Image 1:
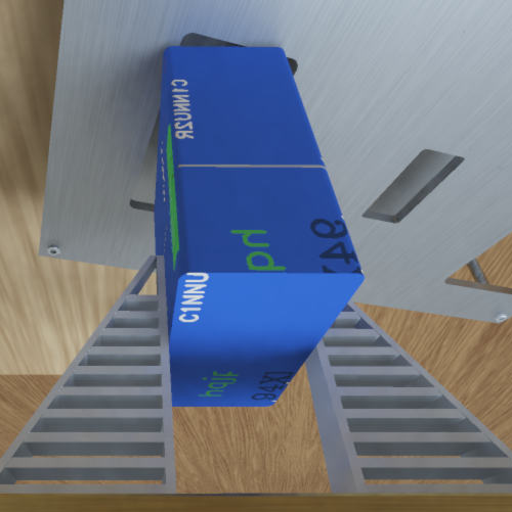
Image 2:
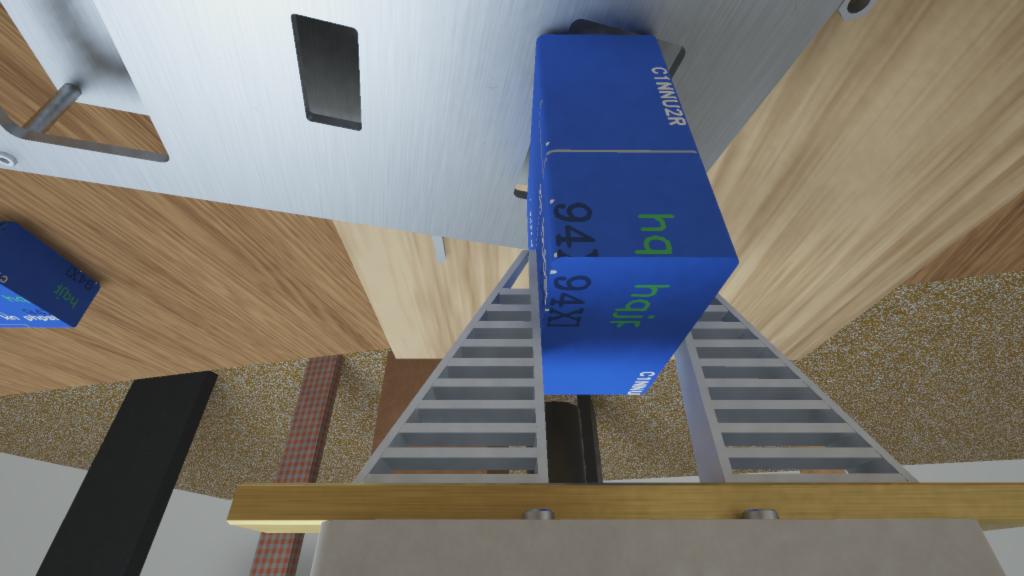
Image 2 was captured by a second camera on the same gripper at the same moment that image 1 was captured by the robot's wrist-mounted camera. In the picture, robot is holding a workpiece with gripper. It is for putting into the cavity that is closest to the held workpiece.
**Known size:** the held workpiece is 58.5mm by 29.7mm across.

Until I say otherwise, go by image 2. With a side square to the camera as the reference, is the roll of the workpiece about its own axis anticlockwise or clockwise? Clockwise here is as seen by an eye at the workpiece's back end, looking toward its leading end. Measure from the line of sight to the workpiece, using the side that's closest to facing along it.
clockwise
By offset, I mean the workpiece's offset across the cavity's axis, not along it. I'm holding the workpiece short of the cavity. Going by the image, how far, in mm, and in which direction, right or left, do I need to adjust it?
1.9 mm, right
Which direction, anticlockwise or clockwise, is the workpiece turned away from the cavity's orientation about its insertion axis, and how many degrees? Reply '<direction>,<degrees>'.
anticlockwise,13.2
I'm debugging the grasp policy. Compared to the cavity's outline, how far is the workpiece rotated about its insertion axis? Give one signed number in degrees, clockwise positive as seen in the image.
-13.2°
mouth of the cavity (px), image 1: (201, 145)
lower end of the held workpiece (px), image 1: (208, 147)
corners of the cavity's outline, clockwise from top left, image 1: (184, 30), (301, 61), (212, 222), (128, 207)
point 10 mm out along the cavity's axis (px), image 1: (204, 168)
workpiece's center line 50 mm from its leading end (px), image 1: (227, 285)
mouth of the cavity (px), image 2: (586, 134)
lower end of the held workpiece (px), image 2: (580, 137)
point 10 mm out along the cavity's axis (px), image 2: (590, 156)
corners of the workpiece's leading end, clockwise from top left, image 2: (536, 34), (659, 35), (610, 207), (526, 207)
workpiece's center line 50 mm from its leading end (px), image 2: (600, 272)
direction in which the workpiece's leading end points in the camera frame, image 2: [0.00, -0.83, 0.56]
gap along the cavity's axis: 1.1 mm
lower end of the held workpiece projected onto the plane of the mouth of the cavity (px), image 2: (580, 134)
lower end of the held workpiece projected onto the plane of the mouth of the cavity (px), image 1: (207, 145)
